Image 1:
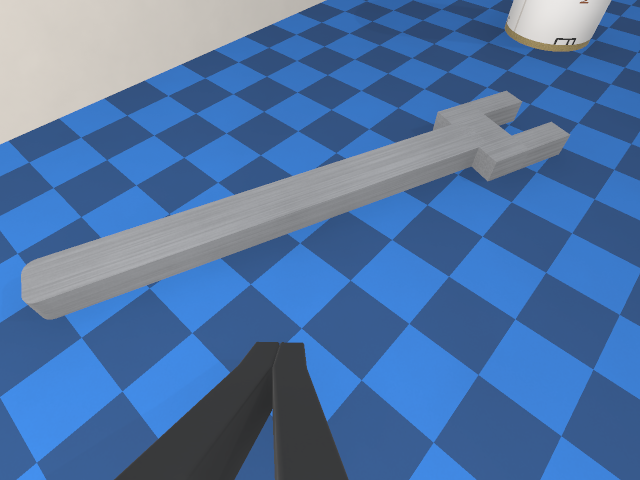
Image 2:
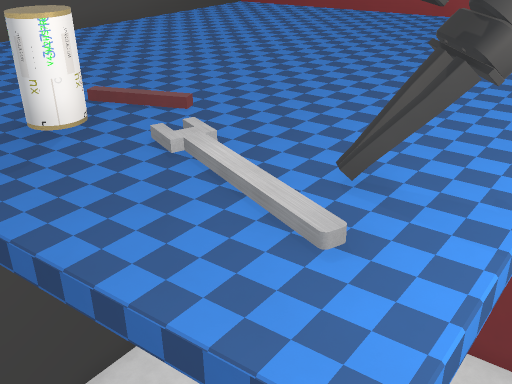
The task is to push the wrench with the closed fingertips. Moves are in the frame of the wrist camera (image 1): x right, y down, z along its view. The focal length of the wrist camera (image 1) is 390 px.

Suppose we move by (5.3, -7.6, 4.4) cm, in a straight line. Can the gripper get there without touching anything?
Yes
